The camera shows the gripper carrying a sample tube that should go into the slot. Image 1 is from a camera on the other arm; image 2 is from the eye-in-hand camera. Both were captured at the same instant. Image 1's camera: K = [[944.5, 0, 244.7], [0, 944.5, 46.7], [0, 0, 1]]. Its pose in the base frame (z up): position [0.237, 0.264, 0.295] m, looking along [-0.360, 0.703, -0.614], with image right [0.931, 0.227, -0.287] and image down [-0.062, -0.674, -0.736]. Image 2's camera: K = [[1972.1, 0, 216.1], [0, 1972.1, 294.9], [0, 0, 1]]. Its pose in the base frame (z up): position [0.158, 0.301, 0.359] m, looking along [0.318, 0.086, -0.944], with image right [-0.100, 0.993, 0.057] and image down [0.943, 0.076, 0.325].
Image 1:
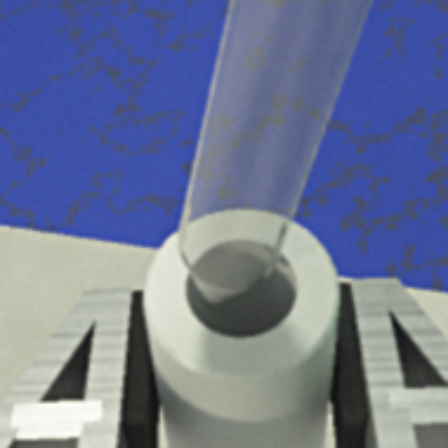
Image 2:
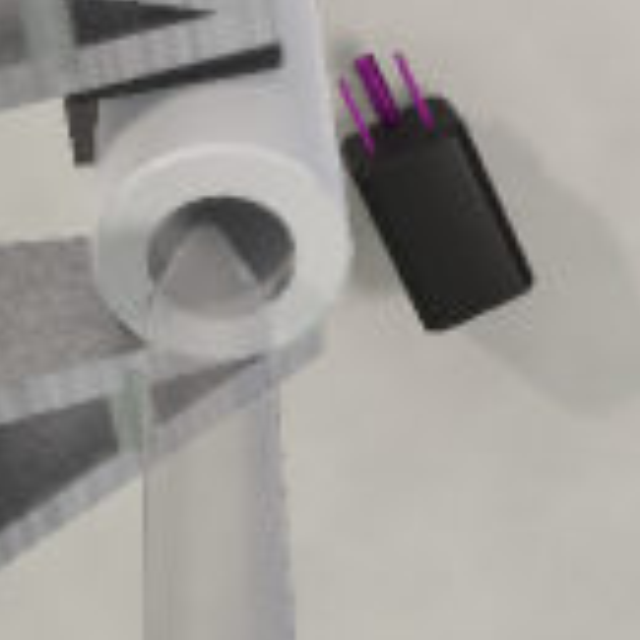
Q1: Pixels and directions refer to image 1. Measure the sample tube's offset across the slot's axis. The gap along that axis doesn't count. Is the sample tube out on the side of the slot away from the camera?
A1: No
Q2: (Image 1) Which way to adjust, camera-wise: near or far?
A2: Far.
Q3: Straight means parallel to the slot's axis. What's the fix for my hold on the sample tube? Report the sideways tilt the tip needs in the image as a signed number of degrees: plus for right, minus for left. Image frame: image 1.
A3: 10.9°
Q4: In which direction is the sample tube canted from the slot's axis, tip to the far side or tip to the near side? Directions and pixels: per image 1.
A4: far side
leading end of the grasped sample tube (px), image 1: (214, 292)
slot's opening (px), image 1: (241, 286)
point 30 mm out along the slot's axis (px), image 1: (234, 68)
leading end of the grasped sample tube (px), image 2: (205, 235)
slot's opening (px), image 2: (221, 259)
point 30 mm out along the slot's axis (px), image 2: (236, 534)
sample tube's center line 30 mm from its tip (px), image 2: (217, 575)
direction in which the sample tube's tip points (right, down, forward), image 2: [-0.03, -0.72, 0.69]
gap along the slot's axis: 0.6 mm
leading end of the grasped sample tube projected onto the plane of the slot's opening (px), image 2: (204, 231)
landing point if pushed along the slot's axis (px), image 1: (214, 295)
